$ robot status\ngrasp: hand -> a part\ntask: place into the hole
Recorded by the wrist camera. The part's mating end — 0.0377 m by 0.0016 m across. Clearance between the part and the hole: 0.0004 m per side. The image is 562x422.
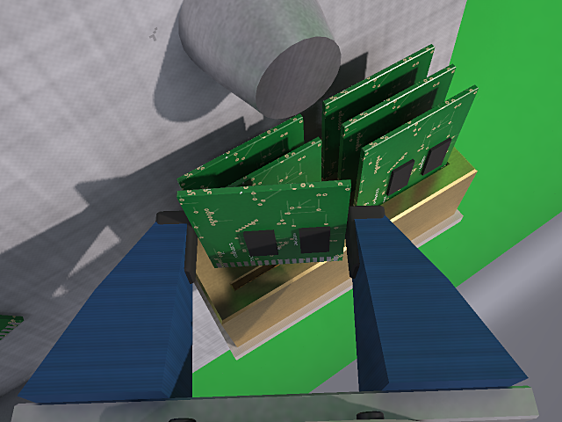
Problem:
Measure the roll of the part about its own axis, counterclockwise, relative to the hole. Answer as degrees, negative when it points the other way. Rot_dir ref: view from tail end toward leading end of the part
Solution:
-29

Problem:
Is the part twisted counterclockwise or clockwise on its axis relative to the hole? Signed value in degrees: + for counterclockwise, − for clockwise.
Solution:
-29

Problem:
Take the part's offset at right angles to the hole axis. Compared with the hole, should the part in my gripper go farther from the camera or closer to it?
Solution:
It should go farther from the camera.

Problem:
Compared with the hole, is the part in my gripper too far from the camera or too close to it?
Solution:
It's too close to the camera.

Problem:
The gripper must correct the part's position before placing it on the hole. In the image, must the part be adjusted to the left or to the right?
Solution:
To the right

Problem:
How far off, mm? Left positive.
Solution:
2.7 mm

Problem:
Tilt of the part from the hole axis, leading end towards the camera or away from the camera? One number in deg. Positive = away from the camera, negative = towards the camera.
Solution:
0

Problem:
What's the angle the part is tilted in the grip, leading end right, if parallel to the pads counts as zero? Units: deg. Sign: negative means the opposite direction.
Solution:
4

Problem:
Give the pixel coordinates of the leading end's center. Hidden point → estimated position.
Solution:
(277, 262)

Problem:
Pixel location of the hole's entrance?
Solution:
(285, 255)

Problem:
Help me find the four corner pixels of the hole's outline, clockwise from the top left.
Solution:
(231, 283), (334, 223), (338, 228), (234, 289)

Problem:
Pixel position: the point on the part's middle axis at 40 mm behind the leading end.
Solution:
(264, 197)

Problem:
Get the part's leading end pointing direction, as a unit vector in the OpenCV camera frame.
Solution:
[0.07, 0.45, 0.89]

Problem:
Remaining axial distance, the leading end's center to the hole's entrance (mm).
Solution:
9.7 mm

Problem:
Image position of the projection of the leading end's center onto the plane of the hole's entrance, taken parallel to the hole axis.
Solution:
(280, 273)

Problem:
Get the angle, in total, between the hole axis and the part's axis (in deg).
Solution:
0 degrees
